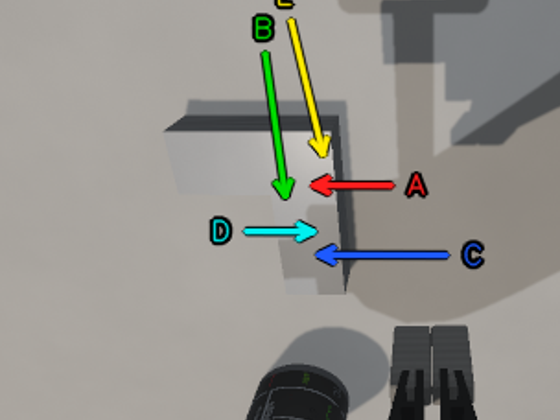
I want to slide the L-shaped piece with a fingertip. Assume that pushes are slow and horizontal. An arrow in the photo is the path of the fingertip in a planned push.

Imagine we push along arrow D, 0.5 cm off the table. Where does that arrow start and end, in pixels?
From (246, 231) to (313, 231)

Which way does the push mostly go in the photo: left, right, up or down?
right

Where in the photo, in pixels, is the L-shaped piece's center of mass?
(284, 191)

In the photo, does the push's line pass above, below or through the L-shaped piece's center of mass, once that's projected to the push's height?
Below it

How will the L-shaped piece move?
It slides, and turns counterclockwise by about 25° (seen from above).
